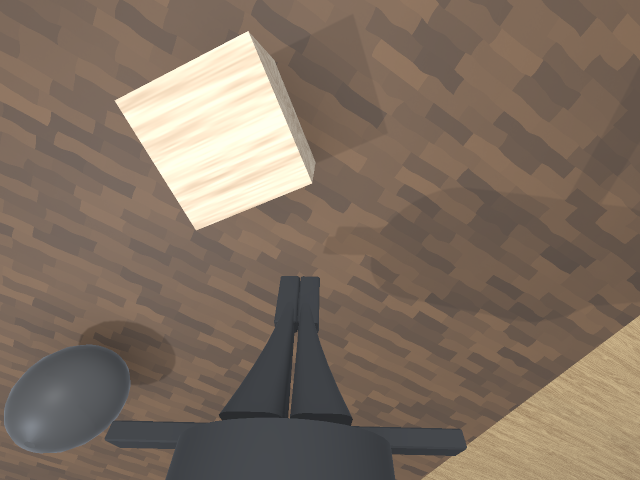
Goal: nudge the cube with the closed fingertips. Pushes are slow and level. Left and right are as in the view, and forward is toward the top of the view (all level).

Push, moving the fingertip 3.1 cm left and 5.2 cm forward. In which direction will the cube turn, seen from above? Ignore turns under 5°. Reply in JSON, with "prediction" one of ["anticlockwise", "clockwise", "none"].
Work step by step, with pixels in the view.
The push goes from [300, 282] to [231, 185].
In the view, it goes mostly up.
The center of mass is at [238, 138]. Projected to the push's height, it's at [228, 141].
The push's line passes left of the center of mass.
Pushing up, left of the center of mass, turns it clockwise.
Answer: {"prediction": "clockwise"}
